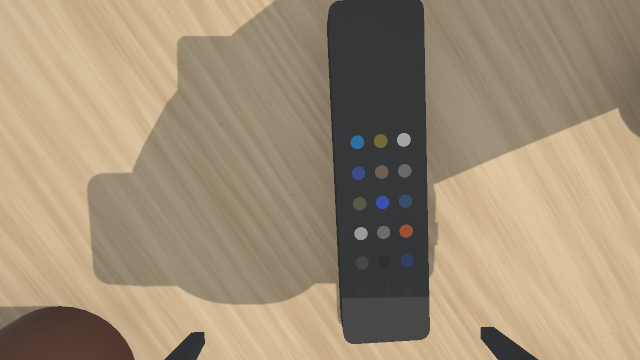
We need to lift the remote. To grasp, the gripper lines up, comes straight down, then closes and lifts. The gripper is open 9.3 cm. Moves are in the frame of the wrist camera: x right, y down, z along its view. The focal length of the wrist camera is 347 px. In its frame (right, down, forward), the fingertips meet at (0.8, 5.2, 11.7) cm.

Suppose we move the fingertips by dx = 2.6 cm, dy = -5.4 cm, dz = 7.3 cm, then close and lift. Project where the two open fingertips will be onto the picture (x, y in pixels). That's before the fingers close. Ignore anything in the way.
(296, 177) and (466, 176)

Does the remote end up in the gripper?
Yes

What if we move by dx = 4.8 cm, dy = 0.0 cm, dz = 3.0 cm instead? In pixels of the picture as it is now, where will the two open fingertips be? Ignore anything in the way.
(341, 305) and (559, 301)

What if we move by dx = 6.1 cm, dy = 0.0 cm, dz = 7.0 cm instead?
(361, 278) and (533, 275)

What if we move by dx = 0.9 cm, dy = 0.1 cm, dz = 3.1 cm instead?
(250, 307) and (467, 303)

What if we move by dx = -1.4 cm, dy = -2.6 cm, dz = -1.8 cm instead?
(131, 275) and (459, 270)
